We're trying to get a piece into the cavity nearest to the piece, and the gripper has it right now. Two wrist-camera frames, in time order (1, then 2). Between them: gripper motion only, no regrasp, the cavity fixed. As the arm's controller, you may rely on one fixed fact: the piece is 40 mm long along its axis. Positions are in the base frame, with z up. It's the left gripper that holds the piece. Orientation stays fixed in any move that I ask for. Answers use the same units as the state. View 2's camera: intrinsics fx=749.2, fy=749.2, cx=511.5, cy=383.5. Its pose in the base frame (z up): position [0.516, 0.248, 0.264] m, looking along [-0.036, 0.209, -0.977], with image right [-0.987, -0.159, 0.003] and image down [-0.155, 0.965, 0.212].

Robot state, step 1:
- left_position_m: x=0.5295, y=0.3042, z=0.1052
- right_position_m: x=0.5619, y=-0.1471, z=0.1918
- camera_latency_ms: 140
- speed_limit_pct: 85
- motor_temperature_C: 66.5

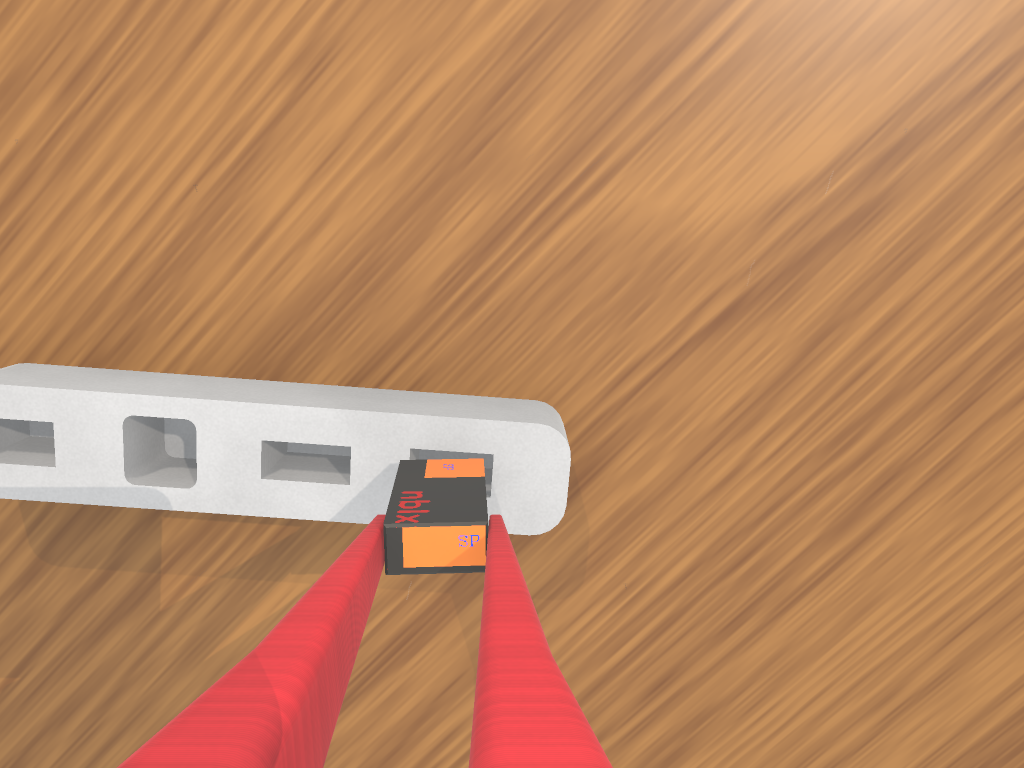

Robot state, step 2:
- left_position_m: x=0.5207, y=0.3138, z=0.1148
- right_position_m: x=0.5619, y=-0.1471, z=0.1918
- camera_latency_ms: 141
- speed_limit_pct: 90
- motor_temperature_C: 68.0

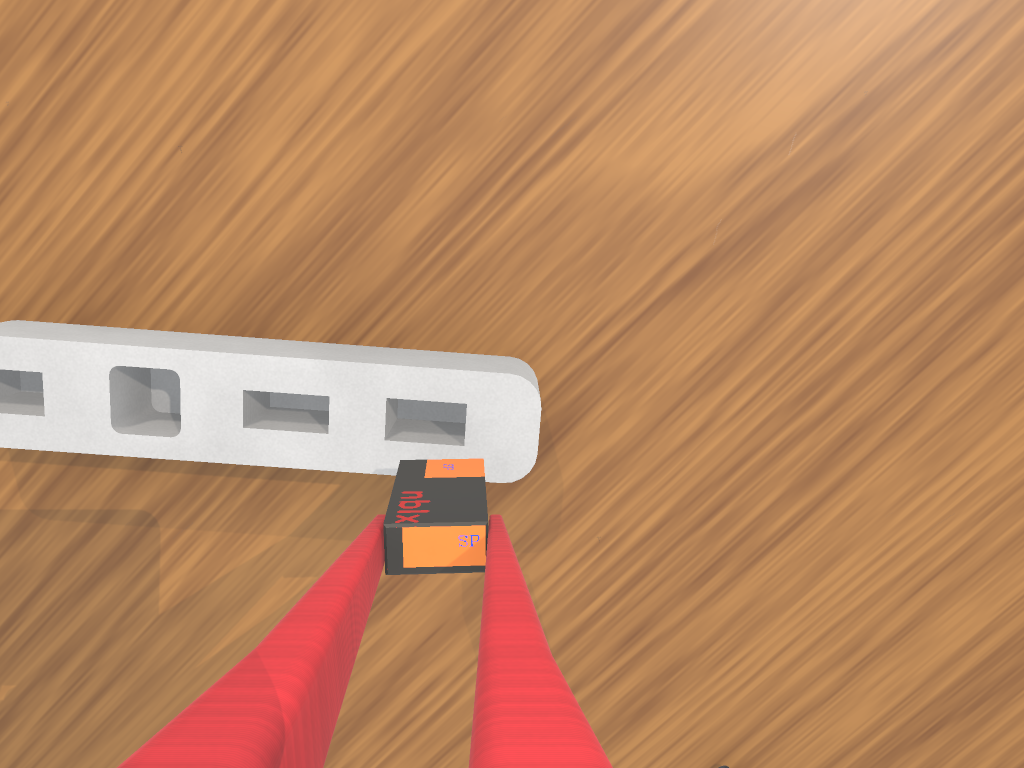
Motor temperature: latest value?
68.0 C
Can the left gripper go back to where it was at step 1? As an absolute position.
x=0.5295, y=0.3042, z=0.1052
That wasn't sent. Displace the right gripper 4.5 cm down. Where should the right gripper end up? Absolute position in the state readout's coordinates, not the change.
x=0.5619, y=-0.1471, z=0.1468
